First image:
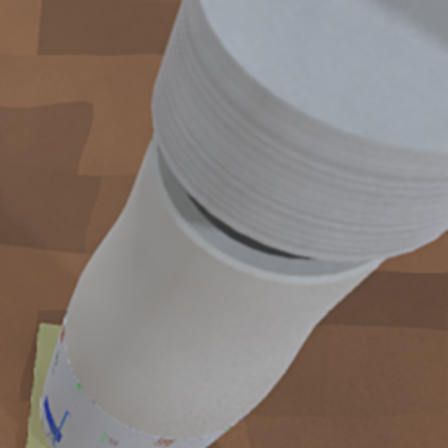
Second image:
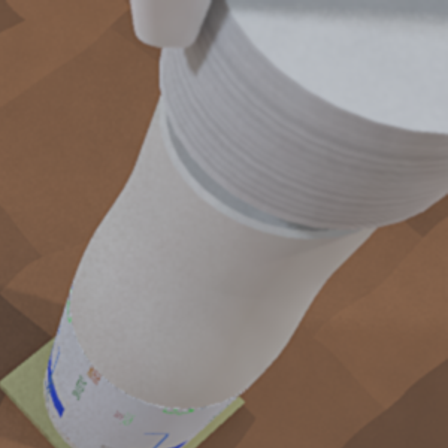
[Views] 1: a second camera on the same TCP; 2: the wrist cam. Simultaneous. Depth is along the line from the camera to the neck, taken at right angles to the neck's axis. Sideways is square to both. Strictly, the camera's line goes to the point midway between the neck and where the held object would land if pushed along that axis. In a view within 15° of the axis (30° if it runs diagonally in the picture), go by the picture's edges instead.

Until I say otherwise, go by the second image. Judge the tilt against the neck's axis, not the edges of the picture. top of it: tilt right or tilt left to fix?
left
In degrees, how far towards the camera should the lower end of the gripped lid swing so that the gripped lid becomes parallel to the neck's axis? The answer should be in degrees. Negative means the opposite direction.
1
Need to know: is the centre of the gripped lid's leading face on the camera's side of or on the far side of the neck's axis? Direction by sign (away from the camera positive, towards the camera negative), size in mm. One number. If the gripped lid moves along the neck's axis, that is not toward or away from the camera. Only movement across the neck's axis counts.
-1
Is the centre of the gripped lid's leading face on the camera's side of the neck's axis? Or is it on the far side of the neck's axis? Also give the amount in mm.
Camera's side, 1 mm
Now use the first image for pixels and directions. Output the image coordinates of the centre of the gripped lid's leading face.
[311, 125]
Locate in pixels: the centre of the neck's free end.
[285, 163]
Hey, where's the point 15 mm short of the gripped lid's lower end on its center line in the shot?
[377, 21]
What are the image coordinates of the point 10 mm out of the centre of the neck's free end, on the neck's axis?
[320, 110]
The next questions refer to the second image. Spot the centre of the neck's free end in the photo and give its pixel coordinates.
[291, 122]
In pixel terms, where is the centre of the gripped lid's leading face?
[315, 90]
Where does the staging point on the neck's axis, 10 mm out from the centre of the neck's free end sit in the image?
[326, 66]
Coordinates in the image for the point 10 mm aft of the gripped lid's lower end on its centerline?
[360, 29]
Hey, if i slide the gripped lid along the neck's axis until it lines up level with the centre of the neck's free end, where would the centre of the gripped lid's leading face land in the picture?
[292, 126]
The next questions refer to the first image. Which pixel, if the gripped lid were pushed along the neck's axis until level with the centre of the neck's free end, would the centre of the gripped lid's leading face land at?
[288, 160]
